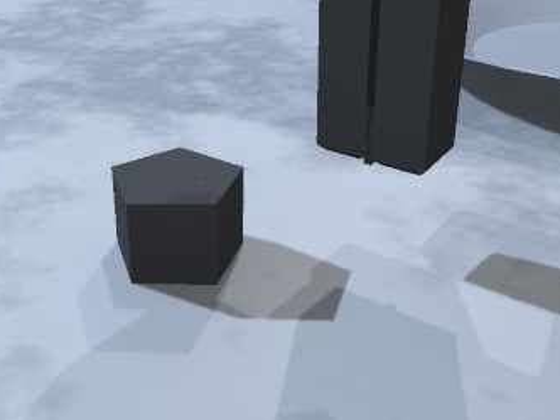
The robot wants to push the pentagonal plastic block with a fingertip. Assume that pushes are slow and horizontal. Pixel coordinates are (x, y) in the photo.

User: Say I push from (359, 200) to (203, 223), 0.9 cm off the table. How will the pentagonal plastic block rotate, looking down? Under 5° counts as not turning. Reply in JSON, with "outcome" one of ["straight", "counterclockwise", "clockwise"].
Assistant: {"outcome": "straight"}
